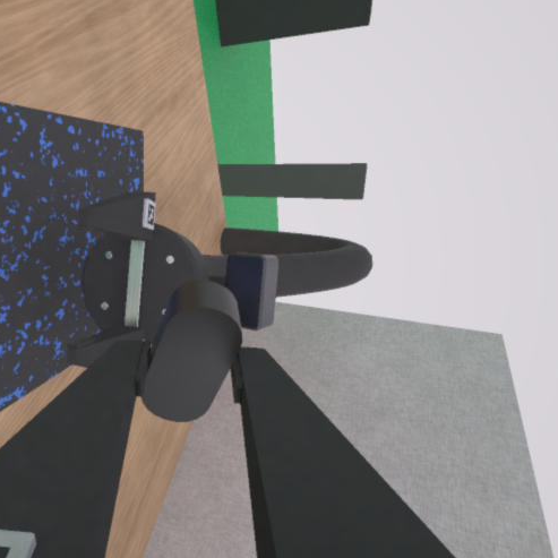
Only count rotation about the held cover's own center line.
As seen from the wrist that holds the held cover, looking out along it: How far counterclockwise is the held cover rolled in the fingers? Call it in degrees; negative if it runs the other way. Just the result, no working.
-18
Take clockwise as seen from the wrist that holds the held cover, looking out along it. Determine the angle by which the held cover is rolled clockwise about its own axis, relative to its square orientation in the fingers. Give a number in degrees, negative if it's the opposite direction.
18
